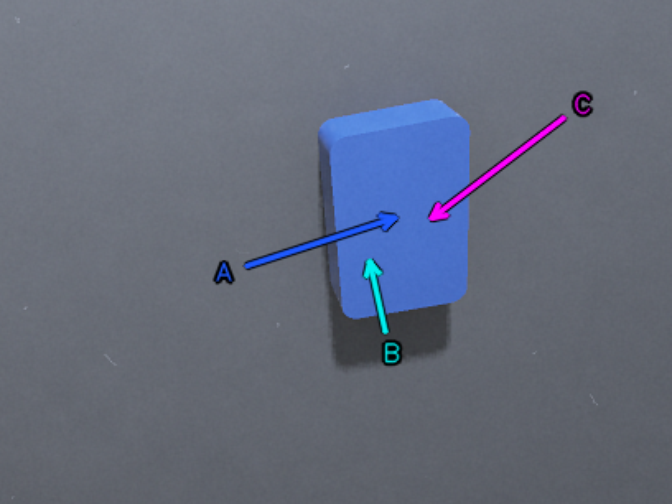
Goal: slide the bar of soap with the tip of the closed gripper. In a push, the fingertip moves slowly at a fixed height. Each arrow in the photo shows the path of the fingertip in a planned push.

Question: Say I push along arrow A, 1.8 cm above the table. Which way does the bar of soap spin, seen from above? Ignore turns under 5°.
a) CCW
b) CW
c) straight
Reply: c
